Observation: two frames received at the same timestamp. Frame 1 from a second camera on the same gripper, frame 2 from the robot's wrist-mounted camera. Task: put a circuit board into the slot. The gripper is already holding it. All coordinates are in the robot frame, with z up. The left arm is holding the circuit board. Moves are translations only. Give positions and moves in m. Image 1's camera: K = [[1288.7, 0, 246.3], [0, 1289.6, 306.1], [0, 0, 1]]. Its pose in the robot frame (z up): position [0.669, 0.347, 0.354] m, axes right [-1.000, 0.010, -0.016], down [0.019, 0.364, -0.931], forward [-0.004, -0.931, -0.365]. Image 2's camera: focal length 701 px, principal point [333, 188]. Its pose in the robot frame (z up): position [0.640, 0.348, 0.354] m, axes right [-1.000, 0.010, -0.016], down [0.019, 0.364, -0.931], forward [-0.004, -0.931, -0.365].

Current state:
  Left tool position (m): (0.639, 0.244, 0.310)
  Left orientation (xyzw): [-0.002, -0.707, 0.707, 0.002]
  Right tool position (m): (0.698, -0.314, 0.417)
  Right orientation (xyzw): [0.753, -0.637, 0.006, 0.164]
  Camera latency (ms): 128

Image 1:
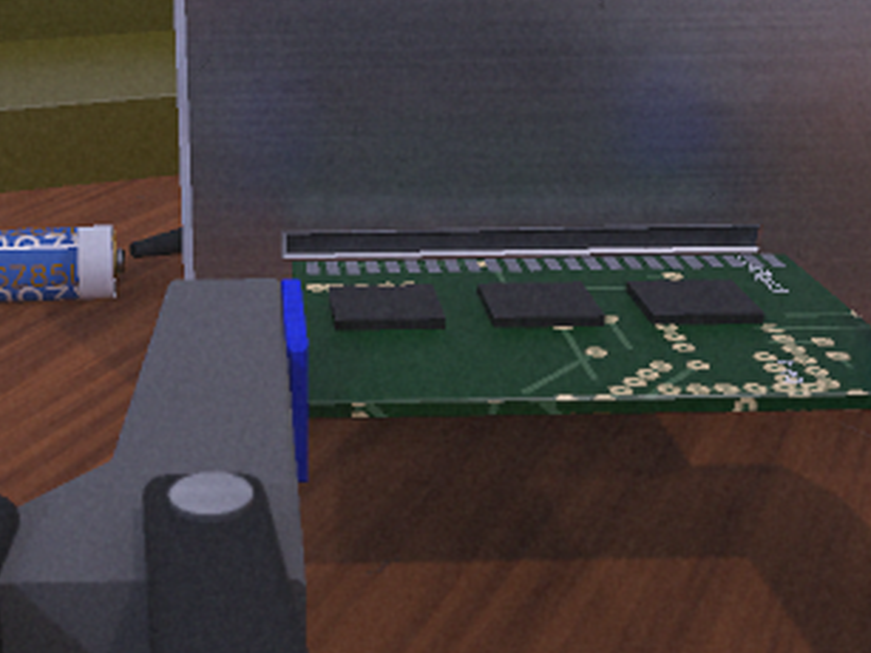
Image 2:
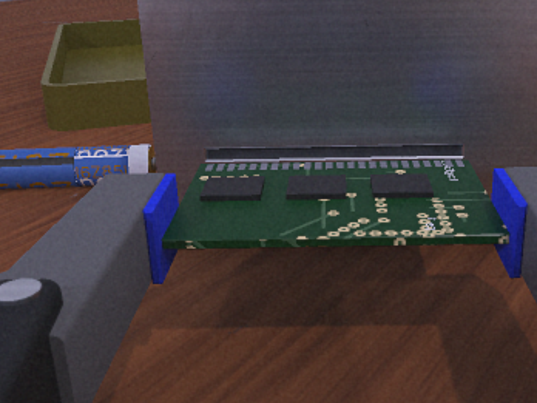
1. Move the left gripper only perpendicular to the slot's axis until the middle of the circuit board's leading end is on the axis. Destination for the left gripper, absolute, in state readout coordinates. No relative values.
(0.639, 0.244, 0.310)
